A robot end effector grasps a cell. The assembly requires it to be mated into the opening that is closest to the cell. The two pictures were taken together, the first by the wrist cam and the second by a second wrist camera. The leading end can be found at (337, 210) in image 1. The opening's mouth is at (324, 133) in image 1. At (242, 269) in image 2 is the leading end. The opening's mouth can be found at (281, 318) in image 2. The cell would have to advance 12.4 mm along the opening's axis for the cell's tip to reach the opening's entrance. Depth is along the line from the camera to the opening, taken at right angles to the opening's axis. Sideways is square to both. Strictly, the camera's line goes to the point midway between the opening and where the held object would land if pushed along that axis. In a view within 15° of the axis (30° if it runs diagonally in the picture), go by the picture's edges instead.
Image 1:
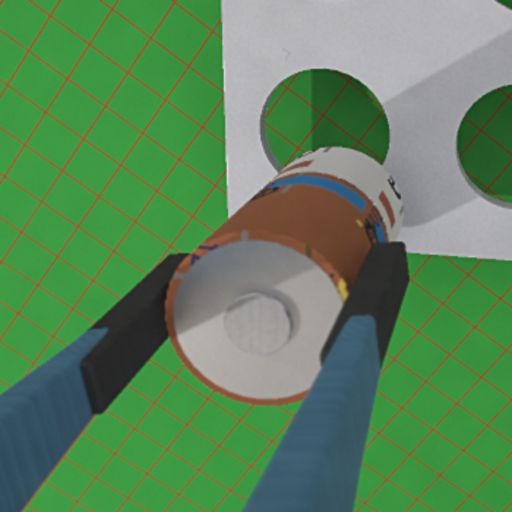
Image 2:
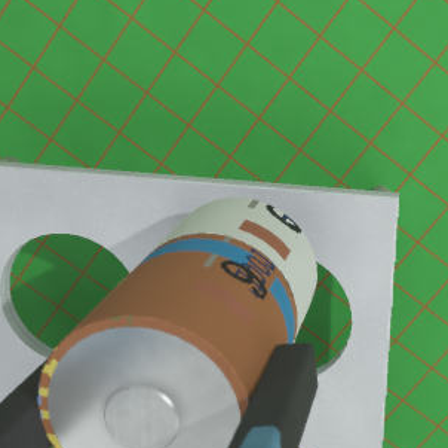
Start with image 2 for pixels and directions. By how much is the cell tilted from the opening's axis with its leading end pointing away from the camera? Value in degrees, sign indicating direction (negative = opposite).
-2

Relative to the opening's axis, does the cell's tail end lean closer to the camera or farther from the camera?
farther

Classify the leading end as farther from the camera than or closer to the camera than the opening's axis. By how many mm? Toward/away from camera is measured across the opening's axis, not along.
12 mm closer

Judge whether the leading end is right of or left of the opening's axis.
left

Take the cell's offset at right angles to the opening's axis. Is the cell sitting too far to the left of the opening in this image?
Yes

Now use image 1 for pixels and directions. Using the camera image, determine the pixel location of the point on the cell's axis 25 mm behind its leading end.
(312, 246)

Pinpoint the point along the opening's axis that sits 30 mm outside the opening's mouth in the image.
(291, 166)

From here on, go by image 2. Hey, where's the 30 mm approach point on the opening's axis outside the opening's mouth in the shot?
(253, 374)

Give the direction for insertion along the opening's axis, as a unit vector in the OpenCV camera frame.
[0.04, -0.31, 0.95]

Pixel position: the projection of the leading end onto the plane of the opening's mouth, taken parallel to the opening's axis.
(255, 251)

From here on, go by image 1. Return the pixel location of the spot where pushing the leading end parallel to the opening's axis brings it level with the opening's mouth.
(348, 194)
